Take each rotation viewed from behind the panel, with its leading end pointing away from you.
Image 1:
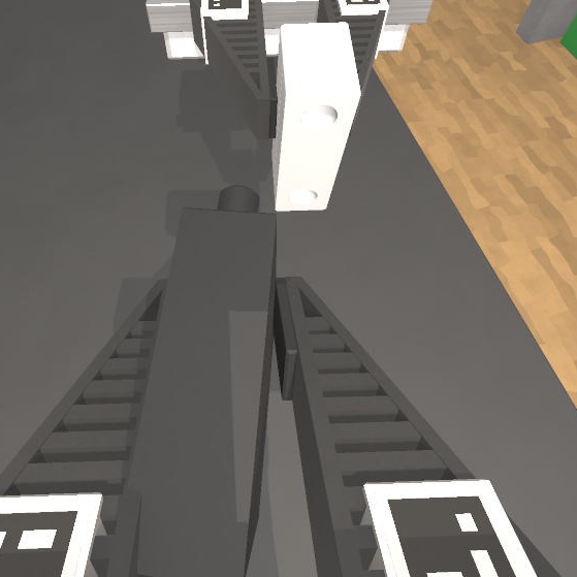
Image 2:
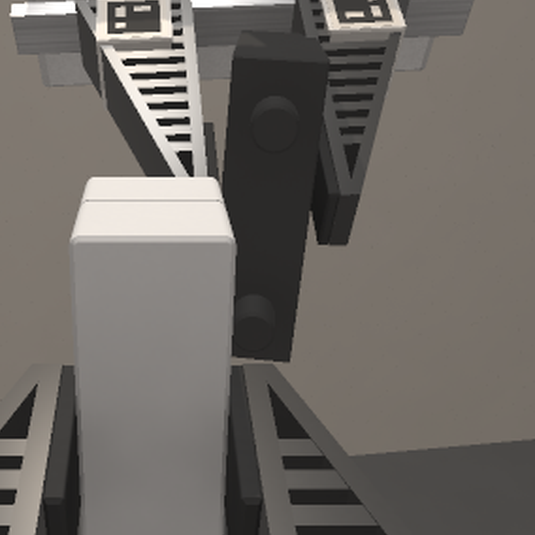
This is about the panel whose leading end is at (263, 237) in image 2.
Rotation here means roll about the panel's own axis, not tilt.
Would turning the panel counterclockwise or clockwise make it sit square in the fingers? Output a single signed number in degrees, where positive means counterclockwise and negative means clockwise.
-5
